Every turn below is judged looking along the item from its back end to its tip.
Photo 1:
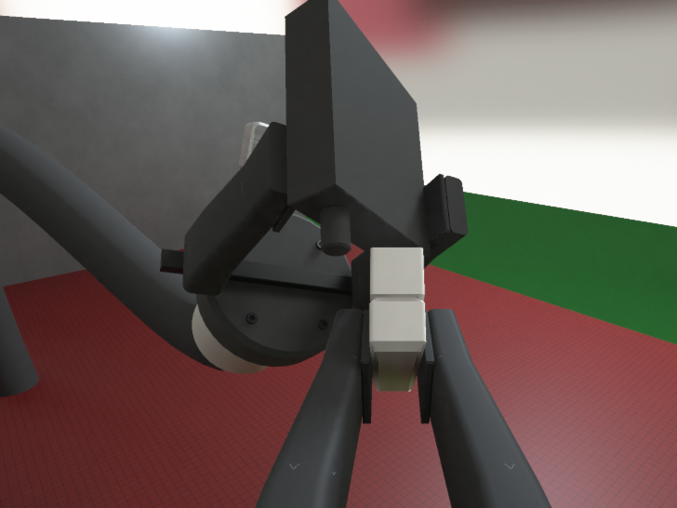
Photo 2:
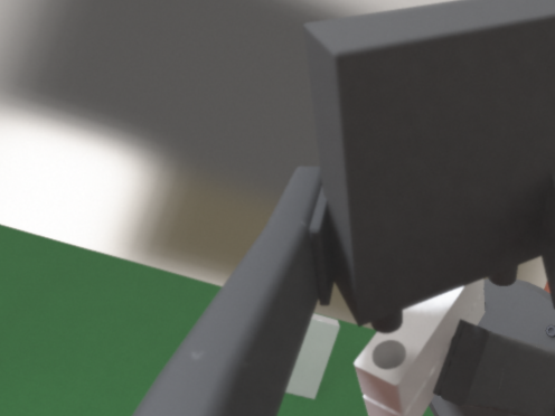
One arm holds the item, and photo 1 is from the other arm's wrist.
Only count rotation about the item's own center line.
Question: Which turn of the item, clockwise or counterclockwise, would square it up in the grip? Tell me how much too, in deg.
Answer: Clockwise, 29°
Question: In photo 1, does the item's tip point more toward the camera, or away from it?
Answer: Toward
